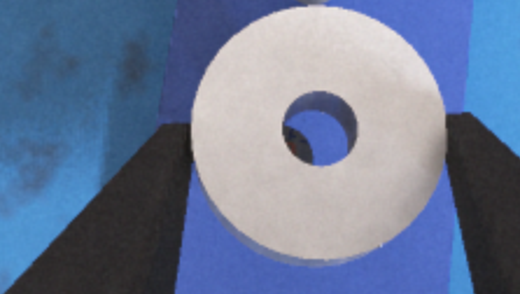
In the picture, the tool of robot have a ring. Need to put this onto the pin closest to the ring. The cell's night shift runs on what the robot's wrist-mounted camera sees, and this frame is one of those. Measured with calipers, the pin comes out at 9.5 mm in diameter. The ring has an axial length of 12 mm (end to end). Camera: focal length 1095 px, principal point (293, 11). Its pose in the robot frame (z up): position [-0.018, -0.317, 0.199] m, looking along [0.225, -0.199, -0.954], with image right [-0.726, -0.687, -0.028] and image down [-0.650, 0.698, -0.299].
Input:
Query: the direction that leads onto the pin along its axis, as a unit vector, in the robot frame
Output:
[0.00, 0.00, -1.00]

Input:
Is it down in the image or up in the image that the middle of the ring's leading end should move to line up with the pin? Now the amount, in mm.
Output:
down, 1.1 mm

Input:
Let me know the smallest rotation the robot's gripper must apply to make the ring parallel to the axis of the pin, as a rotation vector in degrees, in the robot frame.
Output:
[-4, 4, 0]

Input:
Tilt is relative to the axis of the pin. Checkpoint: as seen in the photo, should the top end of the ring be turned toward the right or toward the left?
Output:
left
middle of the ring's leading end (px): (312, 145)
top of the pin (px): (279, 155)
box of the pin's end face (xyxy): [260, 136, 298, 174]
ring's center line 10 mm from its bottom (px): (318, 131)
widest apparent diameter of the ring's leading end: 238 px
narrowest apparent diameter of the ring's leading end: 233 px
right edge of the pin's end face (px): (298, 155)
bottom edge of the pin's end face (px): (279, 174)

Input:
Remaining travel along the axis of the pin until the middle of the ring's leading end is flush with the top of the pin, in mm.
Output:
Can't tell exactly when looking along the axis: about 0 to 14 mm. A side view would settle it.
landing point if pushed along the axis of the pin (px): (312, 147)
